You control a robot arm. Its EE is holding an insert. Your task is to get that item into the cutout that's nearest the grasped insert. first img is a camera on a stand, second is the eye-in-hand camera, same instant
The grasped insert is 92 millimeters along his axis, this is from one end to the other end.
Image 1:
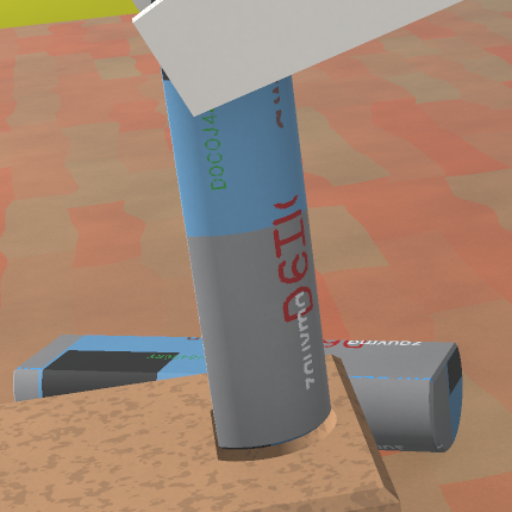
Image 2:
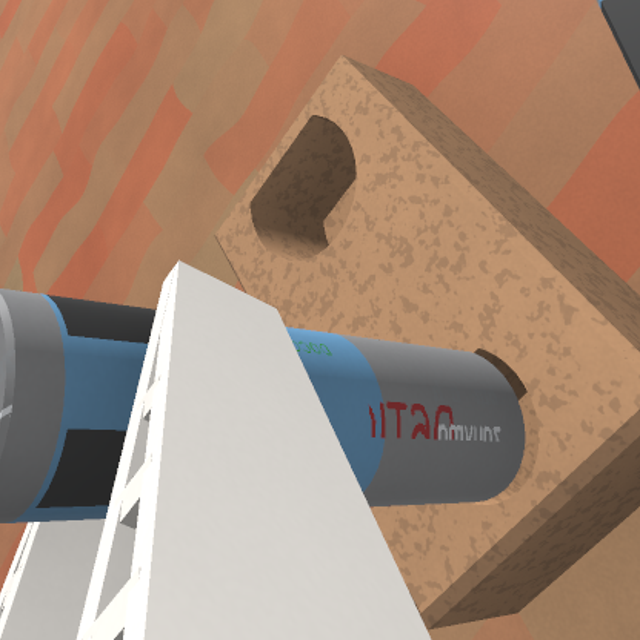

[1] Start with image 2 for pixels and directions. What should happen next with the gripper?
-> It's lined up and straight, so guide it straight in.
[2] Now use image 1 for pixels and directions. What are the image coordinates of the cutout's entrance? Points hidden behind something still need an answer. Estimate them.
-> (259, 427)
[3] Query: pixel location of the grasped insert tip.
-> (257, 419)
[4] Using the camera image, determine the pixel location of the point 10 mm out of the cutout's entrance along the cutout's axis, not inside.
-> (251, 371)
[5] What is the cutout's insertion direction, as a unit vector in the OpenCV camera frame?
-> [0.07, 0.93, 0.37]
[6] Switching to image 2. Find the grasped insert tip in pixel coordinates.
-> (461, 422)
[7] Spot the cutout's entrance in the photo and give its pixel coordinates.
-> (469, 422)
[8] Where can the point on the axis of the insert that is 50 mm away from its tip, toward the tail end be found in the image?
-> (246, 412)
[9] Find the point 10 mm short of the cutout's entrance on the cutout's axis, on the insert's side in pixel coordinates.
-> (433, 420)
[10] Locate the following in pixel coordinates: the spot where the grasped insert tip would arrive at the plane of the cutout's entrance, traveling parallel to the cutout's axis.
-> (467, 423)
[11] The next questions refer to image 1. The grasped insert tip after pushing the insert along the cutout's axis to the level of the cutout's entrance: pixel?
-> (259, 428)
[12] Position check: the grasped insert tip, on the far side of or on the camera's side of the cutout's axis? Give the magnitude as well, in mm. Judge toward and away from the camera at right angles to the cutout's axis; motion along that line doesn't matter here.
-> 0 mm
